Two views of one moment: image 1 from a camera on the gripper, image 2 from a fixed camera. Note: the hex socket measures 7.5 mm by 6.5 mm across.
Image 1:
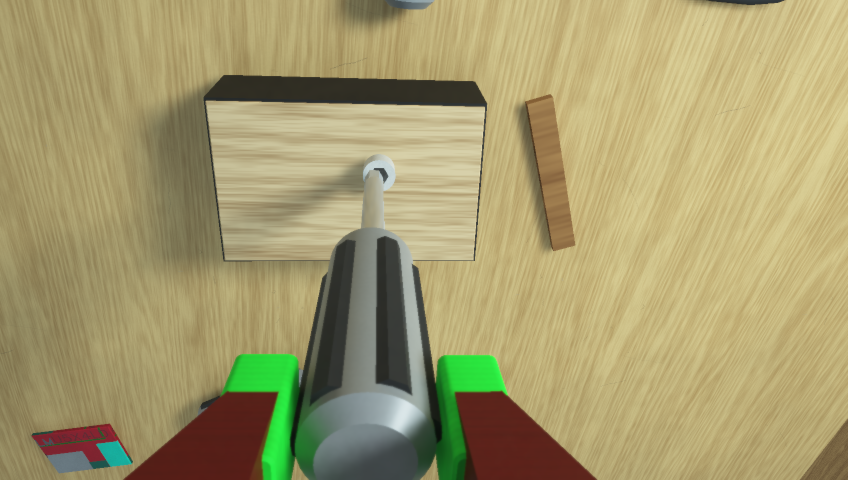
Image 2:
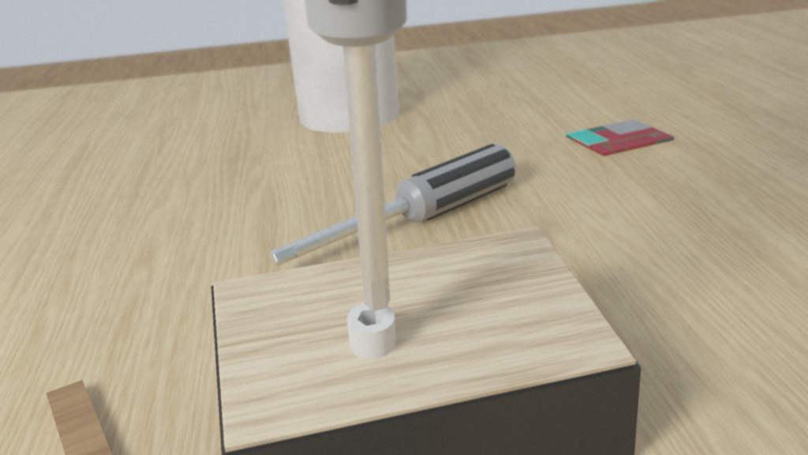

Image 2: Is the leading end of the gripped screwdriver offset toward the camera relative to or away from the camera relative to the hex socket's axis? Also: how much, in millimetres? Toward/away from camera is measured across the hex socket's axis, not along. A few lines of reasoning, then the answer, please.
Image 2: leading end at (377, 303), hex socket at (370, 317)
Image 1: leading end at (374, 177), hex socket at (379, 176)
Let g be the gap along the axis, d the offset away from image 2's camera, and s the offset to the right in image 2
s ≈ 2.1 mm
In image 2 it looks 3.3 mm out along the axis: 0.76 g + 0.65 d = 3.3
In image 1 it looks 0.6 mm out along the axis: 0.29 g + 0.94 d - 0.16 s = 0.6
Solving: g = 4.7 mm, d = -0.5 mm
Answer: toward, 0.5 mm
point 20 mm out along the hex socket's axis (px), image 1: (379, 192)
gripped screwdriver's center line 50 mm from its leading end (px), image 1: (372, 226)
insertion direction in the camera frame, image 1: [-0.08, -0.40, 0.91]
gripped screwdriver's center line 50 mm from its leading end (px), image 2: (365, 135)
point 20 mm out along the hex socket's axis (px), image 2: (366, 257)
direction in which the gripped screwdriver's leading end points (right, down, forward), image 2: [0.04, 0.83, 0.55]
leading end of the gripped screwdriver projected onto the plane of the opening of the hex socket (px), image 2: (378, 317)
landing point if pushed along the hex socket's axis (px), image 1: (374, 173)
